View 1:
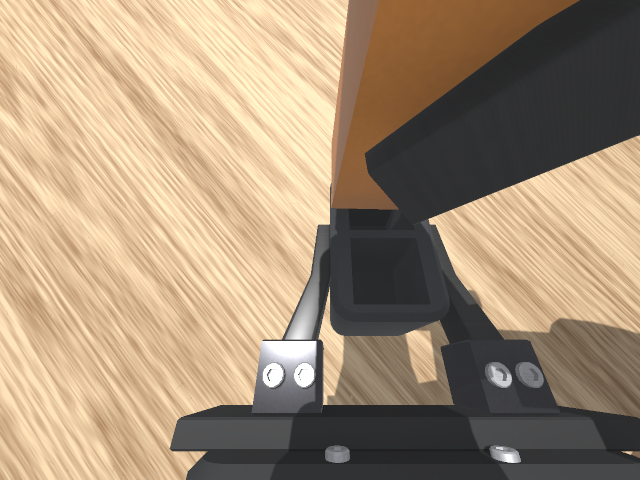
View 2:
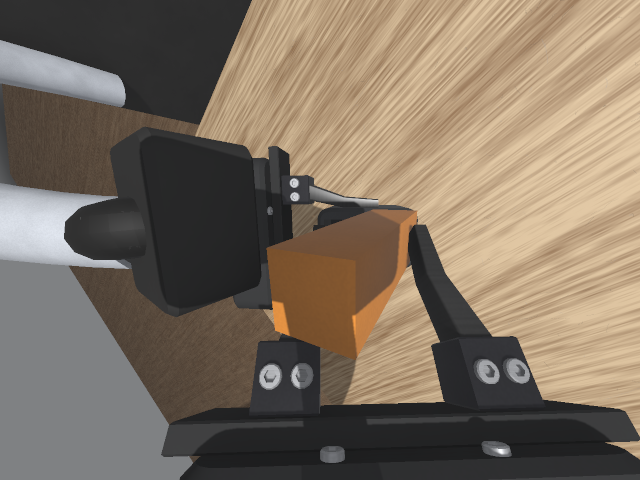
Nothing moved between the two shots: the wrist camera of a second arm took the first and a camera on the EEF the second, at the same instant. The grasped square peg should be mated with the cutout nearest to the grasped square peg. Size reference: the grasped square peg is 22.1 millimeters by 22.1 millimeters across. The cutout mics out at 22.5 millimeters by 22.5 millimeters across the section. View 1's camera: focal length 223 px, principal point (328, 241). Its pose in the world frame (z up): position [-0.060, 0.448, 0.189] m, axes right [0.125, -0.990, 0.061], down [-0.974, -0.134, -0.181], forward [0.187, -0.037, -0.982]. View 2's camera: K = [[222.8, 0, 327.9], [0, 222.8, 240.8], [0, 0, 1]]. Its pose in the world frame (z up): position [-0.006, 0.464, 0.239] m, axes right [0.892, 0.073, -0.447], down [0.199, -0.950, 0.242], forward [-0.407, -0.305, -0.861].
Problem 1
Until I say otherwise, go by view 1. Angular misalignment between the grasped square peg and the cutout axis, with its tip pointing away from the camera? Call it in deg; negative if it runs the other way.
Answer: 19
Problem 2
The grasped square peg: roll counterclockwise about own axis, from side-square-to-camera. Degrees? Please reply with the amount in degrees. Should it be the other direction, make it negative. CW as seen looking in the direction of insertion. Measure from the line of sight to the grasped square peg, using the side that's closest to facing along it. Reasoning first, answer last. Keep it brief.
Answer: Across its tip, its midline runs from (334, 176) to (393, 178)
Square to the camera, that would run from (337, 164) to (390, 191)
So it's rolled about 26° counterclockwise
Answer: 26
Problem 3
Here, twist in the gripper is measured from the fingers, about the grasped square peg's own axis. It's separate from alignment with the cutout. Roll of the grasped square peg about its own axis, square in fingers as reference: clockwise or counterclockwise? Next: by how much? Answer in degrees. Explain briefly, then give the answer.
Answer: Across its tip, its midline runs from (334, 176) to (393, 178)
Square in the fingers, that would run from (334, 175) to (393, 179)
So it's rolled about 2° counterclockwise
Answer: Counterclockwise, 2 deg
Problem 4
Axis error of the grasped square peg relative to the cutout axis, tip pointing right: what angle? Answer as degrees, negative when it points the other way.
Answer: -9
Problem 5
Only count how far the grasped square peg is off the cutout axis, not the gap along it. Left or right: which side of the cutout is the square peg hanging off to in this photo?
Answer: left
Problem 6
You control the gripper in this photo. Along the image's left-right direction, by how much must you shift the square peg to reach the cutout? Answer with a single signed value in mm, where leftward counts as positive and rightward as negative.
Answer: -7.1 mm
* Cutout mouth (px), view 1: (378, 204)
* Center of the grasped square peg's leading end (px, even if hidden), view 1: (364, 177)
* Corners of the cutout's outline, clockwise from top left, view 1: (347, 181), (403, 181), (414, 229), (349, 229)
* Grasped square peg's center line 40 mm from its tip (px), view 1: (418, 69)
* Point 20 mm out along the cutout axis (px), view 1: (391, 161)
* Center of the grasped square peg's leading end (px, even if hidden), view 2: (394, 230)
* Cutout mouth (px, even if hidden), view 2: (386, 239)
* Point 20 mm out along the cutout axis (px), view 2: (391, 246)
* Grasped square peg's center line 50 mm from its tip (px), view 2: (360, 258)
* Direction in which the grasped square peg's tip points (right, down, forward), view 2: [0.48, -0.23, 0.85]
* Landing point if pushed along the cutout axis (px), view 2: (391, 227)
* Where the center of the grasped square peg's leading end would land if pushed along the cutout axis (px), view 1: (360, 198)
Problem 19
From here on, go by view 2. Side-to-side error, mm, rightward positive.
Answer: 2.3 mm
